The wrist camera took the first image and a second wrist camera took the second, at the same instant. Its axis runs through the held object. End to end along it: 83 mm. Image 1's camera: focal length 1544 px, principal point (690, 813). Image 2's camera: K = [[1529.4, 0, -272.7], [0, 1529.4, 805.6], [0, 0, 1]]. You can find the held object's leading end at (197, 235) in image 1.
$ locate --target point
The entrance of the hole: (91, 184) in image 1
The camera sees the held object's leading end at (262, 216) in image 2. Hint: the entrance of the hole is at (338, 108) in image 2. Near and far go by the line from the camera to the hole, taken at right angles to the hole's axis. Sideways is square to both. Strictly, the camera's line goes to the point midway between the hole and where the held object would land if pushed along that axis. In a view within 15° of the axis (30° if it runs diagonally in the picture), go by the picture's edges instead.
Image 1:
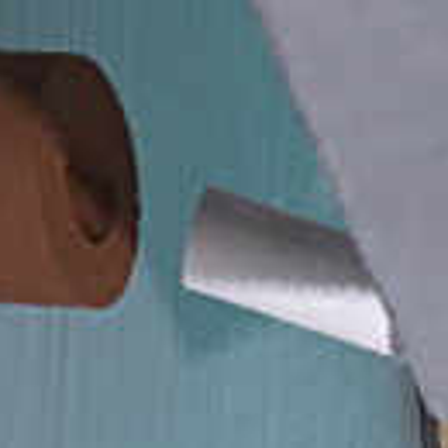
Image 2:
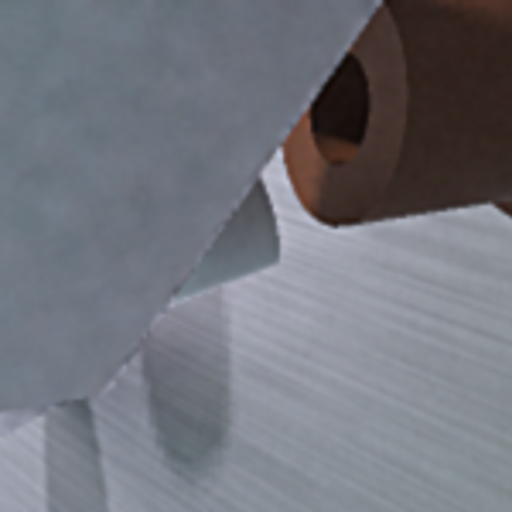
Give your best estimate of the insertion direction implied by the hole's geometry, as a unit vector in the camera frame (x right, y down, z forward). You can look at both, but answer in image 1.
[-1.00, -0.07, 0.05]

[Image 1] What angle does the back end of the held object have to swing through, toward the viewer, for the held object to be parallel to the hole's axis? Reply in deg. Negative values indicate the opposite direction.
12

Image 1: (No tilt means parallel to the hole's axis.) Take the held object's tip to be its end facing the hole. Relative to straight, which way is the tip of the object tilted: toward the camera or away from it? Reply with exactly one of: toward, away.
toward

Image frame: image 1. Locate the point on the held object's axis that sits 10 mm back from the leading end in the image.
(333, 282)

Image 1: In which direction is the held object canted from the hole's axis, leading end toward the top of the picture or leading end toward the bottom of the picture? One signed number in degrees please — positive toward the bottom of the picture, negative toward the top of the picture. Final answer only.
-16

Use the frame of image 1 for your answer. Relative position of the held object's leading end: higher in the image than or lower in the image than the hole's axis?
lower

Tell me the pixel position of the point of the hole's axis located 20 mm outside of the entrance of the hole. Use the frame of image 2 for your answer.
(77, 148)

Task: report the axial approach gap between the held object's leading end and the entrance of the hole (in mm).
4.8

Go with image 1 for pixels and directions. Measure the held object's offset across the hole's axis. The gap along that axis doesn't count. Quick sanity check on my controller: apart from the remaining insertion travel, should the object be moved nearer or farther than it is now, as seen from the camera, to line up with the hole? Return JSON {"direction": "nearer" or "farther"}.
{"direction": "nearer"}

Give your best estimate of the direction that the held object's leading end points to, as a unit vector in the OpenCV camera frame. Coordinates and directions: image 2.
[0.93, -0.31, -0.19]

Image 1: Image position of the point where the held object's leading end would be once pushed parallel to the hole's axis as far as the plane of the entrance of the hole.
(132, 232)

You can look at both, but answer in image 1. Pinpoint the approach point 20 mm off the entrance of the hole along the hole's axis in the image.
(380, 199)

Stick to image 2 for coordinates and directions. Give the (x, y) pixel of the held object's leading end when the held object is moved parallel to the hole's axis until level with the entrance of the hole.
(321, 207)

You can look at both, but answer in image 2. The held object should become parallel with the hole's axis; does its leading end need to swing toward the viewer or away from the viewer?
away

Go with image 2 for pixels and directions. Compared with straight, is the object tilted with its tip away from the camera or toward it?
It's tilted with its tip toward the camera.
